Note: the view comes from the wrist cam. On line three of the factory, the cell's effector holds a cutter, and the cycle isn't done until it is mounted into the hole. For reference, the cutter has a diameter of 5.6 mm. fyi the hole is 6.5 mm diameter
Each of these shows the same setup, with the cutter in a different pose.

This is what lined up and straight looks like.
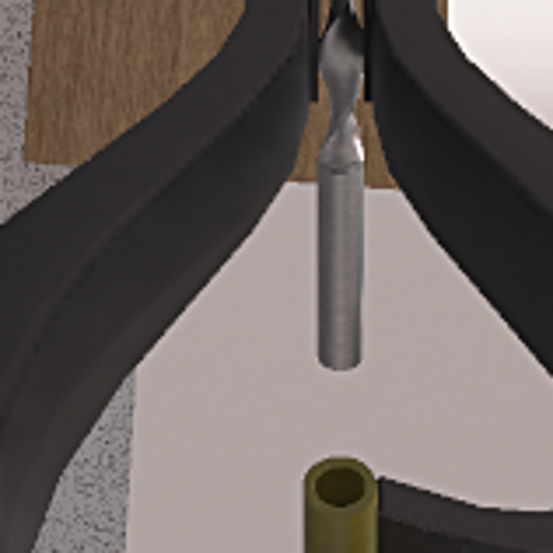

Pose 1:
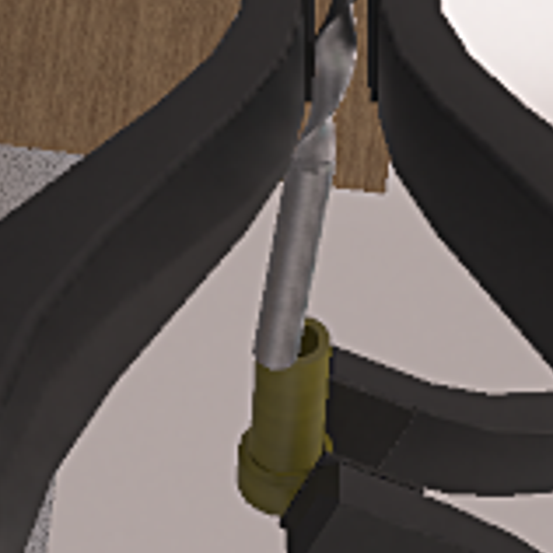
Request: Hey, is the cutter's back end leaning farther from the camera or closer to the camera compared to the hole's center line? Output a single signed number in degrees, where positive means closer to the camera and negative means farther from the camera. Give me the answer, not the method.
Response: 0
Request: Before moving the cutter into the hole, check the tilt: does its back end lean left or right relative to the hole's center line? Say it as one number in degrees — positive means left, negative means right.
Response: -6
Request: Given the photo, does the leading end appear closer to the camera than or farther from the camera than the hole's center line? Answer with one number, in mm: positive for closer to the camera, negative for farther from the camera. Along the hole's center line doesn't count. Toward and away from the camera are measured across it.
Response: +6.1
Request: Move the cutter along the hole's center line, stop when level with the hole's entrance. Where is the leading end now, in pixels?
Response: [273, 372]

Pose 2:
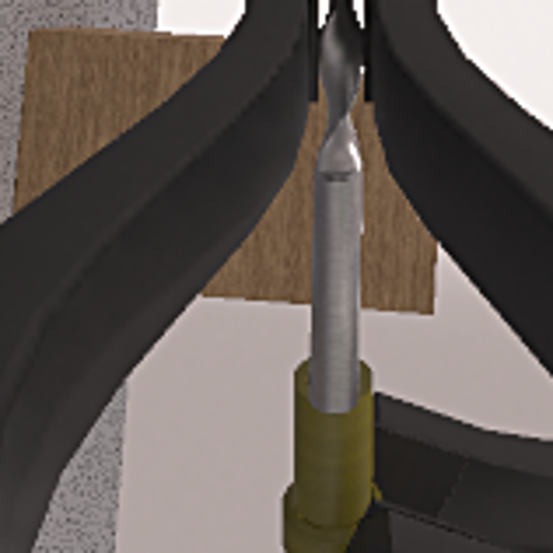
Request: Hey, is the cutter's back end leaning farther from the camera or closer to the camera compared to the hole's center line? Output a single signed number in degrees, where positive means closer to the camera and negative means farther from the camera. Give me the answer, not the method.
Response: -6
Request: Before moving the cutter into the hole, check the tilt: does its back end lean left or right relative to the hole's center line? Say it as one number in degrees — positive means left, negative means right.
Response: 0
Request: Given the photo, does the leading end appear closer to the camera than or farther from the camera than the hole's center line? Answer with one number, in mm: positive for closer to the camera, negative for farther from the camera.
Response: +5.2
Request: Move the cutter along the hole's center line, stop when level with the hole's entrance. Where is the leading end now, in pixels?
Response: [333, 406]

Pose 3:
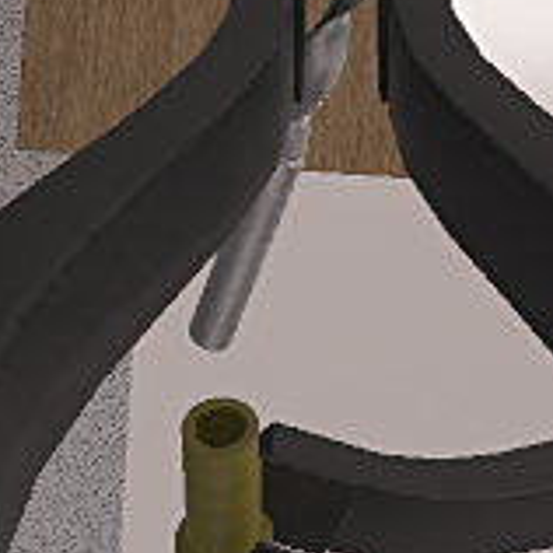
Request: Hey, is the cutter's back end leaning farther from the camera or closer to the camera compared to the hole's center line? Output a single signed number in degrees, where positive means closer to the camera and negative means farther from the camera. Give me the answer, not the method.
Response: +2
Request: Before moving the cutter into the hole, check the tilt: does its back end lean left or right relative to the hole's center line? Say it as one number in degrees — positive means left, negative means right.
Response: -19
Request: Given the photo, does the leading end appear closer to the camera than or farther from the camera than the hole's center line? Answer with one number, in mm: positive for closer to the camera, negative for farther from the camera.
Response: -3.9
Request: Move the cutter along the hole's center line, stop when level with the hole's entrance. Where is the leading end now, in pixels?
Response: [211, 403]

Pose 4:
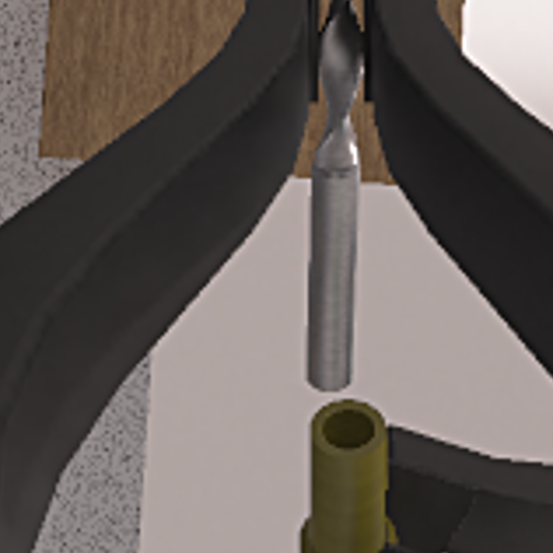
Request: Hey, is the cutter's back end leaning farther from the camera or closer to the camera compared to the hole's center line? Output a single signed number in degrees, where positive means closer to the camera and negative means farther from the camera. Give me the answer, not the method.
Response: -5
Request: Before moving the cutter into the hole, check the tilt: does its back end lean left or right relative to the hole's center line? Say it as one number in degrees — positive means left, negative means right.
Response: -2
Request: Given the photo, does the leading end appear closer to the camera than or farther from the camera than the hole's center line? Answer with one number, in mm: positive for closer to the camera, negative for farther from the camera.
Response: +2.3
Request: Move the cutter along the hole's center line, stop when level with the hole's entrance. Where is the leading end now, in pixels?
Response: [329, 442]
